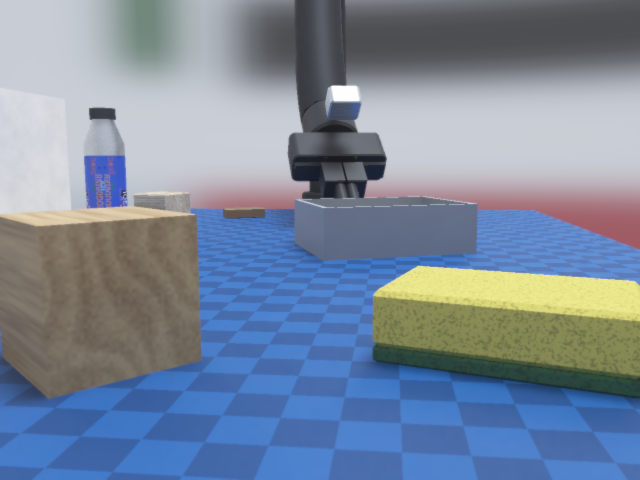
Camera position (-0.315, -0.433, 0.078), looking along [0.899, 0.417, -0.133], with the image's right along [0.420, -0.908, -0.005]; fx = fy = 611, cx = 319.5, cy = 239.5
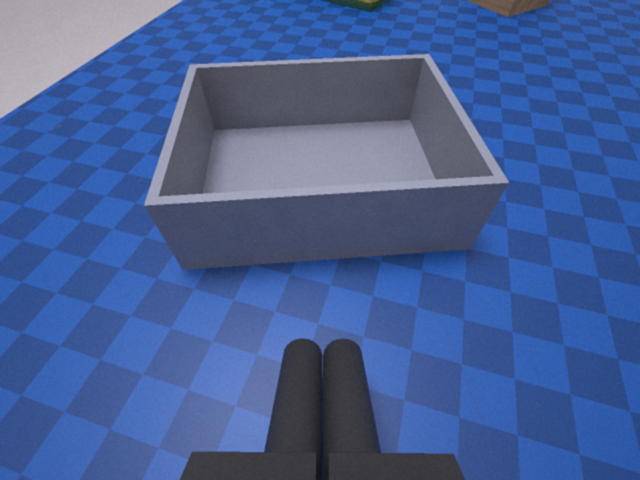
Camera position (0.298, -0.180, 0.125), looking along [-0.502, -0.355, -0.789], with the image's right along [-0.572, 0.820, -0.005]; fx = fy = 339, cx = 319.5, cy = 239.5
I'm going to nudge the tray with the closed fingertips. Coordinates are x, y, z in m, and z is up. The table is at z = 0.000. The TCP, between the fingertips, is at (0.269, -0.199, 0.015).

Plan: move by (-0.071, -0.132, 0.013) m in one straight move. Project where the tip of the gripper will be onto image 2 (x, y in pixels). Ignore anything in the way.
(193, 102)

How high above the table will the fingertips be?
0.028 m

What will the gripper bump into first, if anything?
The tray

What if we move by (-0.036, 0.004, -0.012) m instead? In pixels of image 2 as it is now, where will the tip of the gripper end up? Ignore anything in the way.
(382, 304)

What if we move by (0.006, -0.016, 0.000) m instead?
(273, 353)

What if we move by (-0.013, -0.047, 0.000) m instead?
(241, 268)

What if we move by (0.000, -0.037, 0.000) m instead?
(236, 305)
